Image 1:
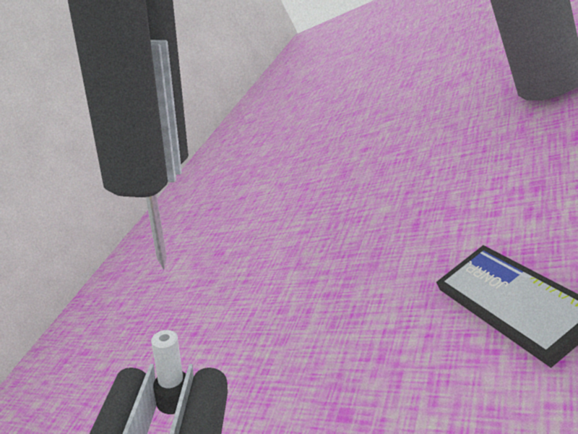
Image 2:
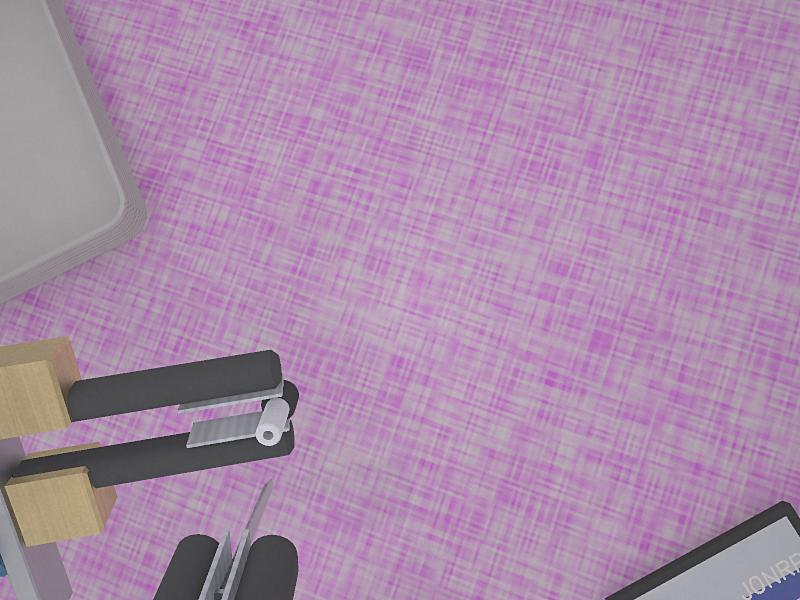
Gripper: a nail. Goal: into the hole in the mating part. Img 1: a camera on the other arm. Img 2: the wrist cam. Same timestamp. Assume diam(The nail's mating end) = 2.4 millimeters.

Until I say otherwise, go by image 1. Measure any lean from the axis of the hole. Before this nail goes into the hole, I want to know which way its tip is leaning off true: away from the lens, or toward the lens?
Away from the lens
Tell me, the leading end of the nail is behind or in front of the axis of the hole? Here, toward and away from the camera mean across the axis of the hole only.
behind
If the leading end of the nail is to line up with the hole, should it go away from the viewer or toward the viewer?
toward
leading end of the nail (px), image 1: (163, 269)
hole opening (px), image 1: (164, 337)
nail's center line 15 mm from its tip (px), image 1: (154, 216)
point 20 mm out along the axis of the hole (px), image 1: (154, 272)
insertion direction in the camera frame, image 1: [0.00, 0.87, 0.48]
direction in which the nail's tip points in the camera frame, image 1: [0.01, 0.84, 0.54]
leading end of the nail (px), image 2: (271, 478)
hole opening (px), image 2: (268, 435)
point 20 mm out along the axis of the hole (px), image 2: (252, 481)
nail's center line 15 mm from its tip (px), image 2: (254, 520)
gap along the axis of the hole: 18.2 mm
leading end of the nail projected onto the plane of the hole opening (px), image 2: (284, 437)
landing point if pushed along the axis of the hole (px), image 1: (172, 327)
